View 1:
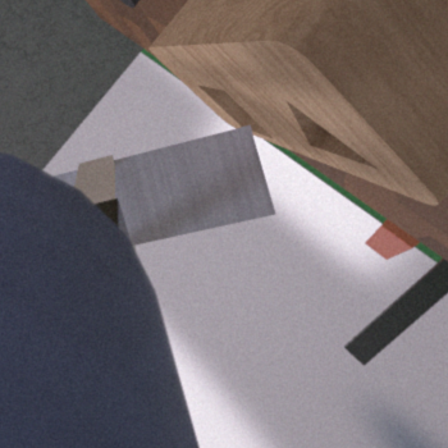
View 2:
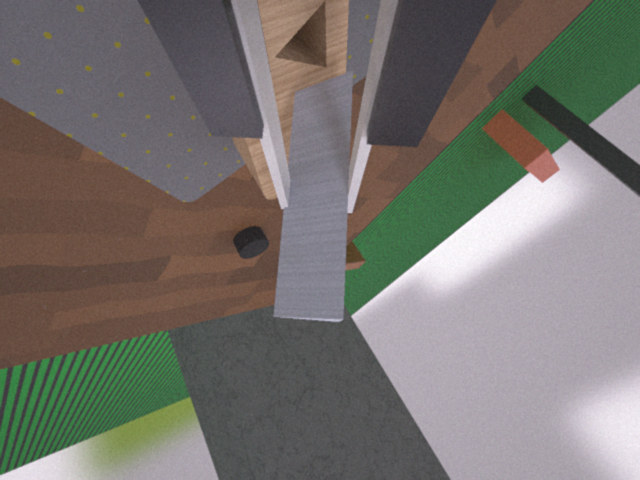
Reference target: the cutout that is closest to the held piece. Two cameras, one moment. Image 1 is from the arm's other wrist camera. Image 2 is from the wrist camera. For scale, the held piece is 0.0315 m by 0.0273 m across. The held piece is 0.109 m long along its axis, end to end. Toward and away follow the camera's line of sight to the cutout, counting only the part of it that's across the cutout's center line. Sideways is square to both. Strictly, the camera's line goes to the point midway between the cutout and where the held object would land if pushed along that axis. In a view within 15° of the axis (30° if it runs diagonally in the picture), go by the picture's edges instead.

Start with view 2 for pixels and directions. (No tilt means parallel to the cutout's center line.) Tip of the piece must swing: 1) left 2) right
1
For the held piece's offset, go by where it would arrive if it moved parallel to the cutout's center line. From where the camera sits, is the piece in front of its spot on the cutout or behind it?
behind
